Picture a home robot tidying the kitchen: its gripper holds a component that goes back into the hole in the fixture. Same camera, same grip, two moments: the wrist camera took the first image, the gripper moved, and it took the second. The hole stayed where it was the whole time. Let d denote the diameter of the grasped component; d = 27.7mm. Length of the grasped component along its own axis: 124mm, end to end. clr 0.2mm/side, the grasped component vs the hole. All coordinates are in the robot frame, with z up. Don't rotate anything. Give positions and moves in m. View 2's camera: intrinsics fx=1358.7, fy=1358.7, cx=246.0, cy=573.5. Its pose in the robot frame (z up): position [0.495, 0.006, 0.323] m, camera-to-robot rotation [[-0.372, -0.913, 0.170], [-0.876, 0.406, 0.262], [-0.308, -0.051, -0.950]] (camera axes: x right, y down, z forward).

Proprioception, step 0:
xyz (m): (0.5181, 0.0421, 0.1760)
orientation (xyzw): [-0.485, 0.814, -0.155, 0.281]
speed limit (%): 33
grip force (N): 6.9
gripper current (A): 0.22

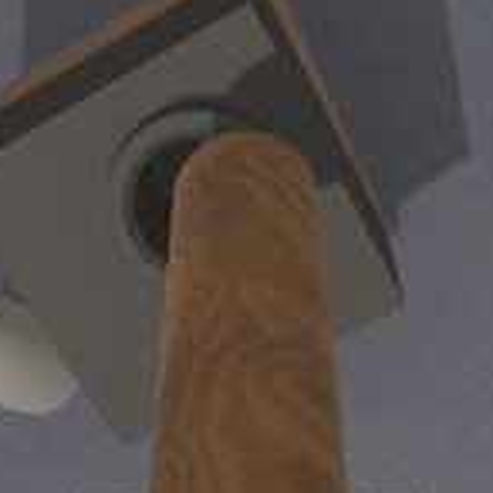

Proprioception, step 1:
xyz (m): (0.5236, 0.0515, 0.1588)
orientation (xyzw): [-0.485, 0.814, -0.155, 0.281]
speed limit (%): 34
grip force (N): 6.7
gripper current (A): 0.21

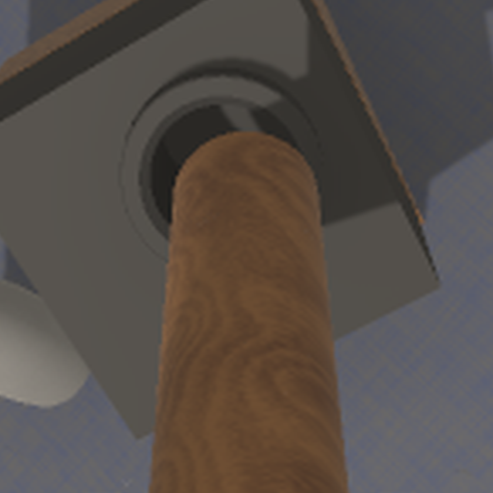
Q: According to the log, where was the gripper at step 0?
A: (0.5181, 0.0421, 0.1760)
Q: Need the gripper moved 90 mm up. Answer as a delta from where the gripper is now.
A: (0.0000, 0.0000, 0.0900)
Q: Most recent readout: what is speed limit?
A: 34%
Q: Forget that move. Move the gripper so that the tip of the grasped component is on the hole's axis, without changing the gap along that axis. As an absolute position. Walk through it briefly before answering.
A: Now at (0.5236, 0.0515, 0.1588)
Move by (0.0036, 0.0026, 0.0030)
x: 0.5236 + 0.0036 = 0.5272
y: 0.0515 + 0.0026 = 0.0541
z: 0.1588 + 0.0030 = 0.1618
=> (0.5272, 0.0541, 0.1618)
